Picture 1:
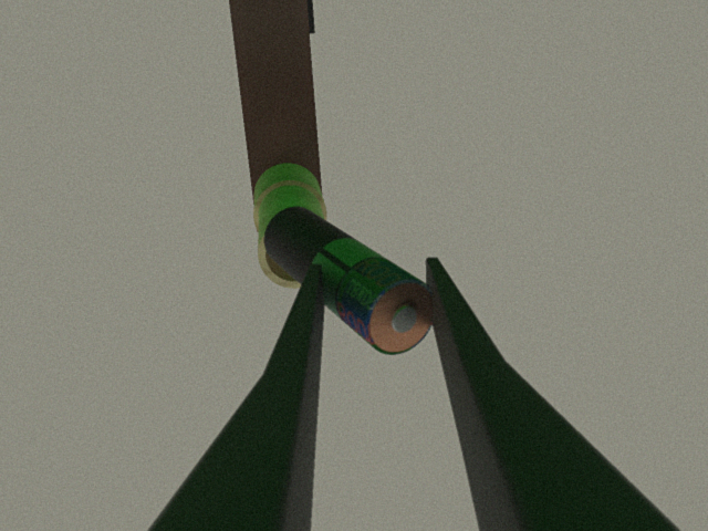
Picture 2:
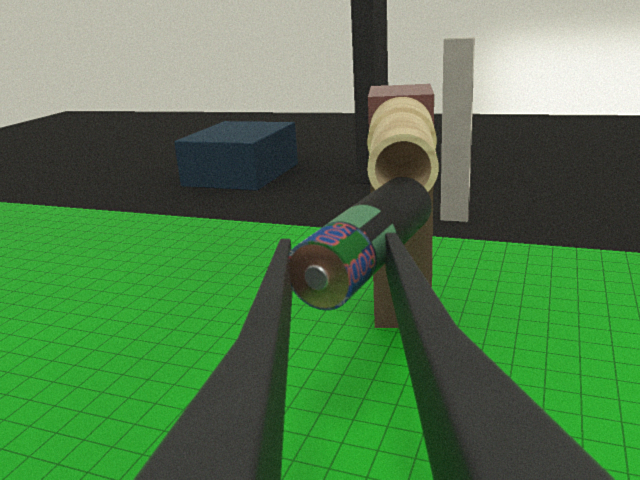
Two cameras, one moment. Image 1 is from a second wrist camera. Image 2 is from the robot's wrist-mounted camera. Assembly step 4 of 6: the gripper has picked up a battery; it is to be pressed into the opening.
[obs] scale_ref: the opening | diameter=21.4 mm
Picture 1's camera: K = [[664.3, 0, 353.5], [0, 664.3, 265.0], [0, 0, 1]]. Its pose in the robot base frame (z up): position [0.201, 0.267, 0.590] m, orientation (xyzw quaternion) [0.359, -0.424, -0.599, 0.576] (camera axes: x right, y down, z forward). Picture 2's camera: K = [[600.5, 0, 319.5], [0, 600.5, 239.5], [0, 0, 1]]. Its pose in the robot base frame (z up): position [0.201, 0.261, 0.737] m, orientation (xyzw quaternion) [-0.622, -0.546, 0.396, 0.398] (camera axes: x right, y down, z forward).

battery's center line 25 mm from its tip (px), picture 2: [379, 225]
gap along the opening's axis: 10.3 mm
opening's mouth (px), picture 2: [402, 168]
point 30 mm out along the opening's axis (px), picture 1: [300, 288]

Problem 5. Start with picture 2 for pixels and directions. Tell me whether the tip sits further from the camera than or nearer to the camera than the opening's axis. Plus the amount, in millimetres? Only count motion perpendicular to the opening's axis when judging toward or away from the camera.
10.7 mm further

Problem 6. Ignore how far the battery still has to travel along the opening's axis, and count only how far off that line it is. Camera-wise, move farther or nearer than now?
Nearer
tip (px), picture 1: [292, 236]
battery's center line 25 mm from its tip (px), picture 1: [324, 260]
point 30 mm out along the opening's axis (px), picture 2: [403, 192]
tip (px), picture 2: [404, 203]
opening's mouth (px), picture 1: [295, 254]
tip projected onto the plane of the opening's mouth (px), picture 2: [404, 195]
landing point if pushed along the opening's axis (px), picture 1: [291, 226]

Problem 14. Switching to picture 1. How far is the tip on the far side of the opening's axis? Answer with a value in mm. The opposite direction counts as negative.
-10.7

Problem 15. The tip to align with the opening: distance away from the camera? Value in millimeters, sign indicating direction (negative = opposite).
10.7
